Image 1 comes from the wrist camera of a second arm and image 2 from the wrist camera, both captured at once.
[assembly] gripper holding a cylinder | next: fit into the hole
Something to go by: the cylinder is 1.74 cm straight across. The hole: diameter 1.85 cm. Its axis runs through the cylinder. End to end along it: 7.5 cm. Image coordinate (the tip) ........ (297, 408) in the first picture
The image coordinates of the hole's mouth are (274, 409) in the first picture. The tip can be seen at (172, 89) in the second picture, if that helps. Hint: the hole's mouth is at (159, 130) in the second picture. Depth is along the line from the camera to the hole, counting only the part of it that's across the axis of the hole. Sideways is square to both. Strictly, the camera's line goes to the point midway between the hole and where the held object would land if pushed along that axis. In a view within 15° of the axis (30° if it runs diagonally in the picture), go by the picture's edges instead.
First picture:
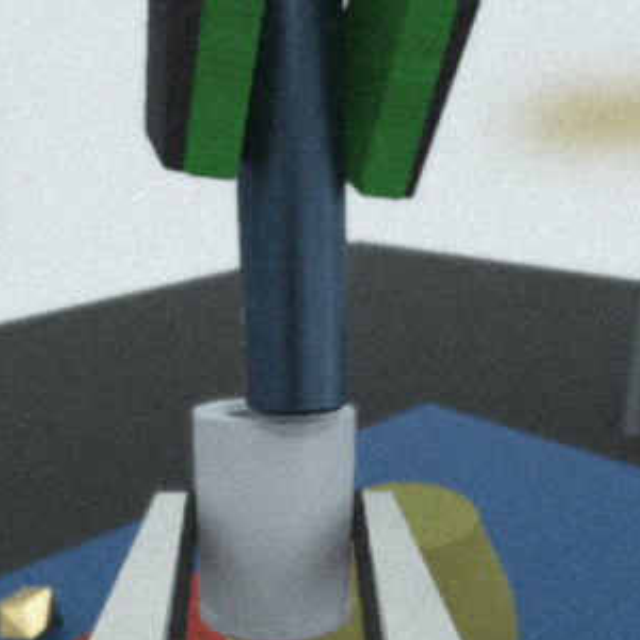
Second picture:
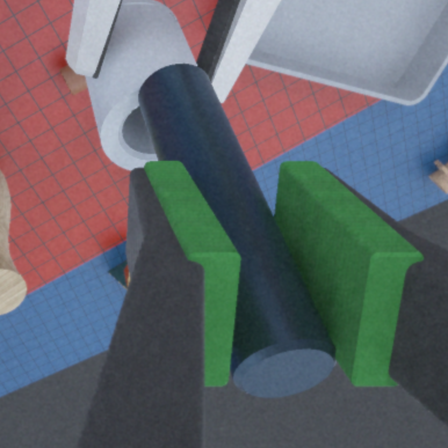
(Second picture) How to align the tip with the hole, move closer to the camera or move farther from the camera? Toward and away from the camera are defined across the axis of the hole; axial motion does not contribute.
Farther
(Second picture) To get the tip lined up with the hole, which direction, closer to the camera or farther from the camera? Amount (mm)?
Farther, 13.5 mm
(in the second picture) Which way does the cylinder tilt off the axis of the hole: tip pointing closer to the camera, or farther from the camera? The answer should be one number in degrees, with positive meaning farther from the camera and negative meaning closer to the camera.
-2
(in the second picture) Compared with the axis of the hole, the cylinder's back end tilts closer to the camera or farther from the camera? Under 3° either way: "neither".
neither
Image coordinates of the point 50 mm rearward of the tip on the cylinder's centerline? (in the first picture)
(288, 80)
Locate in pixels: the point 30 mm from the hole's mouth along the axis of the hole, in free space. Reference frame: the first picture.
(273, 239)
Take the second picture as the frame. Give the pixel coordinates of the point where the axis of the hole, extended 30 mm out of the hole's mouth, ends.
(187, 217)
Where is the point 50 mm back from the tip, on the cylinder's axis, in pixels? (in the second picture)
(239, 254)
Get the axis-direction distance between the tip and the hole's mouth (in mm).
2.5 mm
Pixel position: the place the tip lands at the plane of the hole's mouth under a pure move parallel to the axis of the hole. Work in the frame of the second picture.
(170, 83)
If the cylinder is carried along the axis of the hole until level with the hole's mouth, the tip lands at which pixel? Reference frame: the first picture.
(297, 423)
